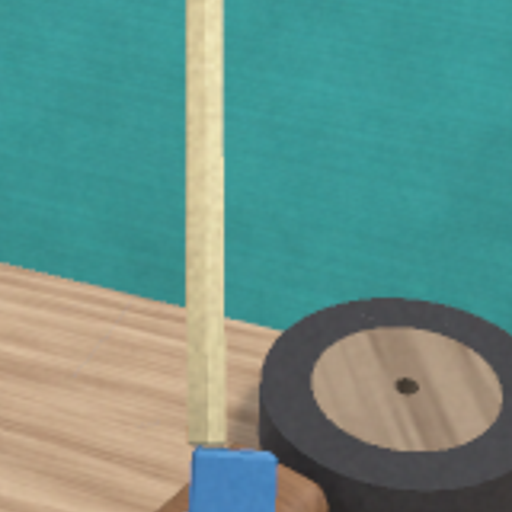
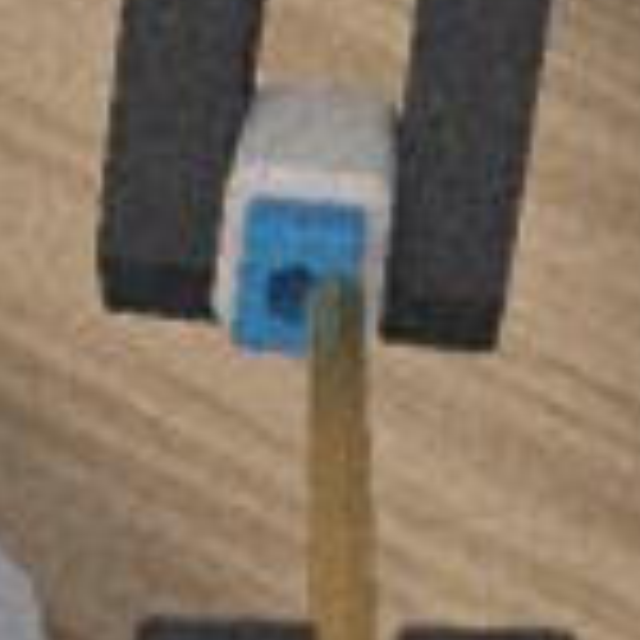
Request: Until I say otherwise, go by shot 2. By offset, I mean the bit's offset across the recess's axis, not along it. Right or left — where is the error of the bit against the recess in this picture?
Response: Right

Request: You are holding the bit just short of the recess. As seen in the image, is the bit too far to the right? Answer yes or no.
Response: Yes

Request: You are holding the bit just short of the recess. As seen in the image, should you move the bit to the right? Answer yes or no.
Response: No

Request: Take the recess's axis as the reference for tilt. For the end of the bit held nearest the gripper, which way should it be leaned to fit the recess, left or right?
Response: left

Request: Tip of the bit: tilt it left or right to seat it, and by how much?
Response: Right by 4°
